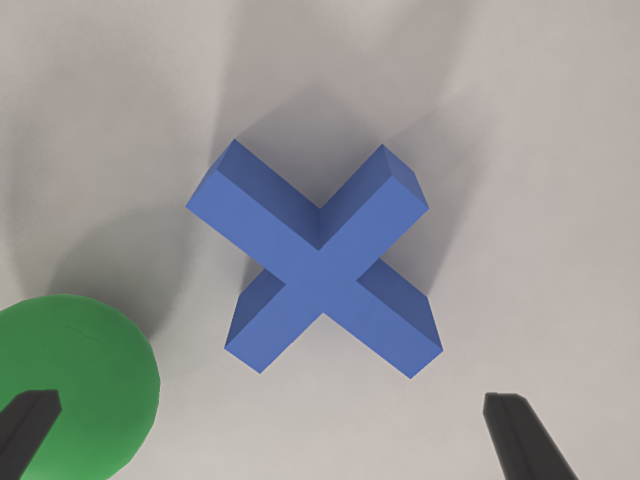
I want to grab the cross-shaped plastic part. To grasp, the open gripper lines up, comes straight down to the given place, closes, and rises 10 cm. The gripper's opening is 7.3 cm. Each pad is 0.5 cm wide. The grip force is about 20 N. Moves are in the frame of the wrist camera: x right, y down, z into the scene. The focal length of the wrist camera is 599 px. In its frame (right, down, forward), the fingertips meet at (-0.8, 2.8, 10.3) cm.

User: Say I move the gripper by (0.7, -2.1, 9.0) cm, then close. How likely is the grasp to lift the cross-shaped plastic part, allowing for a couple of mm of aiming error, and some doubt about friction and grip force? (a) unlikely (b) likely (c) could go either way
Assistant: b

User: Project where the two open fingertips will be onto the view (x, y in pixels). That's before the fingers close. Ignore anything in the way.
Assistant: (203, 259) and (429, 259)

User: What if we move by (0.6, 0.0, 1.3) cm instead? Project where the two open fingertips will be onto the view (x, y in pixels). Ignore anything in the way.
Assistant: (118, 380) and (493, 383)
